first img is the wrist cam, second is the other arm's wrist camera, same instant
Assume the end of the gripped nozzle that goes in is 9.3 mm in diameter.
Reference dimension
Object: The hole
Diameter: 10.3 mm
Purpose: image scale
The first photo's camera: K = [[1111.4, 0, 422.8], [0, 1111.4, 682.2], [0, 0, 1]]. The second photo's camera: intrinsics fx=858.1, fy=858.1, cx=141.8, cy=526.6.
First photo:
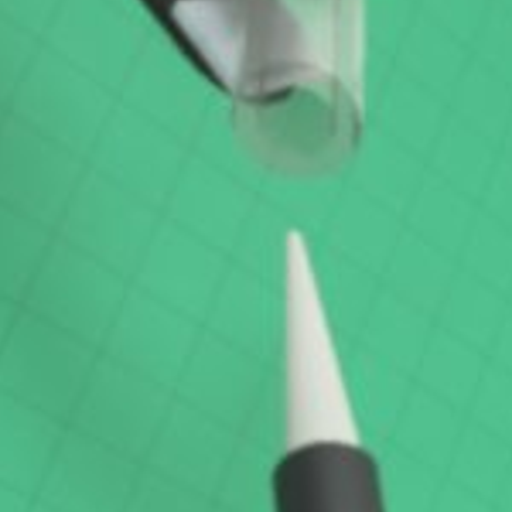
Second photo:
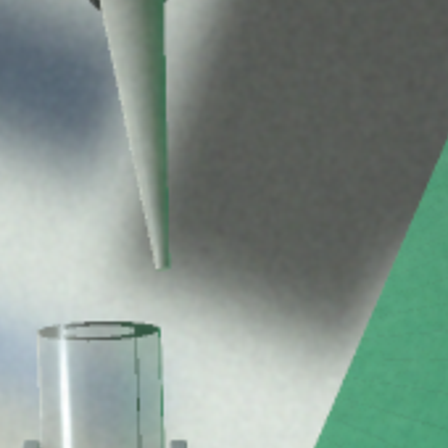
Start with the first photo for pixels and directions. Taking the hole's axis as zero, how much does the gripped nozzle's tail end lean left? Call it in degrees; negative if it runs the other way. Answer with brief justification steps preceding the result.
Tip at (293, 237)
30 mm back along its center line: (316, 406)
If it were straight, that would be at (283, 409)
The difference has a component of 32.7 px right
At about 8.27 px/mm, that's 32.7 / 8.27 = 4.0 mm
Its tail end leans asin(4.0 / 30) = 8° that way, so its tip points left
=> -8

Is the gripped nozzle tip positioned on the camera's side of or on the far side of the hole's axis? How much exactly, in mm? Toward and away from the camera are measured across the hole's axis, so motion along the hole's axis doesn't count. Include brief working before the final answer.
The first photo: tip at (293, 237), hole at (296, 123)
The second photo: tip at (163, 269), hole at (98, 331)
Let g be the gap along the axis, d the offset away from the first photo's camera, and s the offset to the right in the first photo
s ≈ 0.6 mm
In the first photo it looks 13.8 mm out along the axis: 0.58 g + 0.81 d = 13.8
In the second photo it looks 8.3 mm out along the axis: 0.99 g - 0.06 d - 0.14 s = 8.3
Solving: g = 9.1 mm, d = 10.5 mm
=> far side, 10.5 mm
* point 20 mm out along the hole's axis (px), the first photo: (289, 229)
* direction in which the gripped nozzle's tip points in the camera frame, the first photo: [-0.15, -0.87, 0.46]
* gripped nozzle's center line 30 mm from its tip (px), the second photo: (139, 62)
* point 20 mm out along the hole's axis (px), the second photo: (93, 180)
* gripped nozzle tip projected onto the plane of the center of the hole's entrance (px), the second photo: (165, 334)
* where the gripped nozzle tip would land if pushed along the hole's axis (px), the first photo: (296, 192)

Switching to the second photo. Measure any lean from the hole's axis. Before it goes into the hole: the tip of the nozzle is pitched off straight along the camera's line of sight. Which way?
Toward the lens
